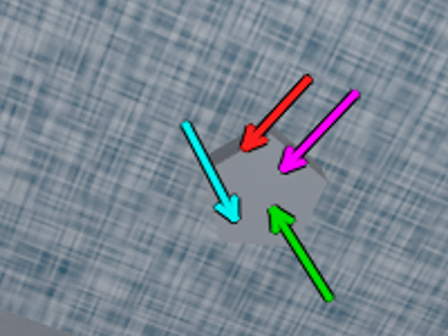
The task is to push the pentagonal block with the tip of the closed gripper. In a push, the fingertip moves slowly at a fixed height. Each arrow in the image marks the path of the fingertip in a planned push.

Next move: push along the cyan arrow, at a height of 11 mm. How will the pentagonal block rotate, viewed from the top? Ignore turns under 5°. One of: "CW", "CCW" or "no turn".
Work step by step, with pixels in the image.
The push goes from [185, 124] to [234, 218].
In the image, it goes mostly down.
The center of mass is at [261, 188].
The push's line passes left of the center of mass.
Pushing down, left of the center of mass, turns it counterclockwise.
Answer: CCW
